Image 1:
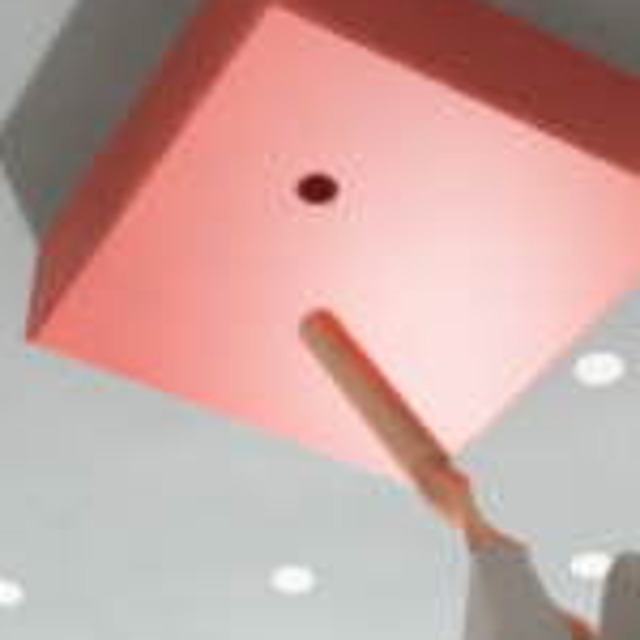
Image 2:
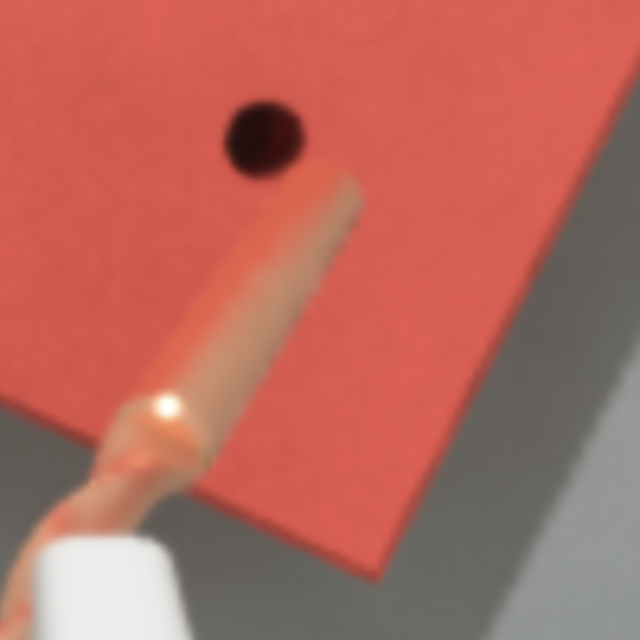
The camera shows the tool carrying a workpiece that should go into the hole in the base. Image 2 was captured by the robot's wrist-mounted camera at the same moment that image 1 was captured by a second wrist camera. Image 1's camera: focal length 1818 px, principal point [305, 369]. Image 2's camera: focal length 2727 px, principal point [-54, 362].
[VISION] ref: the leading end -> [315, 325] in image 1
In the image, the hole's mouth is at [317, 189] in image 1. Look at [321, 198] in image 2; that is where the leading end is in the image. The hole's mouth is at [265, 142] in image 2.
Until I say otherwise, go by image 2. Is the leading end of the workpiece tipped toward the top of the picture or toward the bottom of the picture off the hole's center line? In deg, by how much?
17° up
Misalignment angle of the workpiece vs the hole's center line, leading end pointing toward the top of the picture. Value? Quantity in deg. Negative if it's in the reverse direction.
17
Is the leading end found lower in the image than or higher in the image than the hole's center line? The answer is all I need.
lower
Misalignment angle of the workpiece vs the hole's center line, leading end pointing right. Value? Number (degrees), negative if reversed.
21
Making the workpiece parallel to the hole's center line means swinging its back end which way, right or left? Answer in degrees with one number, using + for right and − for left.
21
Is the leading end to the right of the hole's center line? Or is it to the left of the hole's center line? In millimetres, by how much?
0.2 mm right
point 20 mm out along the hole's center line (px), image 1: [316, 315]
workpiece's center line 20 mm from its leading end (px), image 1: [392, 420]
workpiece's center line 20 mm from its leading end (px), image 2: [216, 359]
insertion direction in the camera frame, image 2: [0.00, -0.14, 0.99]
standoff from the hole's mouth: 22.8 mm
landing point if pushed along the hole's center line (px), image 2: [268, 168]
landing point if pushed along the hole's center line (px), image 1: [316, 179]
